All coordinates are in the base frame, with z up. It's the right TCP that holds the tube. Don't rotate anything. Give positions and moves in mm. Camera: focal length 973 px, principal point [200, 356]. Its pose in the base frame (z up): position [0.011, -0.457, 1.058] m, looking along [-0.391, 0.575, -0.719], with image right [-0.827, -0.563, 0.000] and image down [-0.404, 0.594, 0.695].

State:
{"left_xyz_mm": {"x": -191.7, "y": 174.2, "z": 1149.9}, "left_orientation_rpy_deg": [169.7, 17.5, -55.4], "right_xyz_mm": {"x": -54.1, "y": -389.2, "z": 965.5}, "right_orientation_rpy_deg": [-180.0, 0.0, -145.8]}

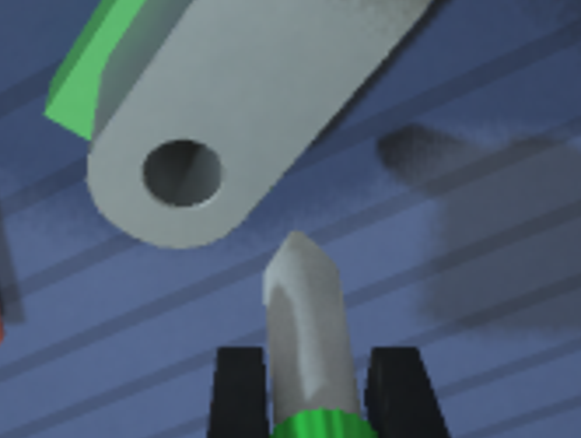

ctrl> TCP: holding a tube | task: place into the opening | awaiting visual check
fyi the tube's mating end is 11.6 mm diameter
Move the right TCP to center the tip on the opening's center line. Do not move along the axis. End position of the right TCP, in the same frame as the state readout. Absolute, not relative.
{"x": -33.0, "y": -388.1, "z": 965.5}
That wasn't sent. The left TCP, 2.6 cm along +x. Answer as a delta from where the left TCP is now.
{"x": 26.0, "y": 0.0, "z": 0.0}
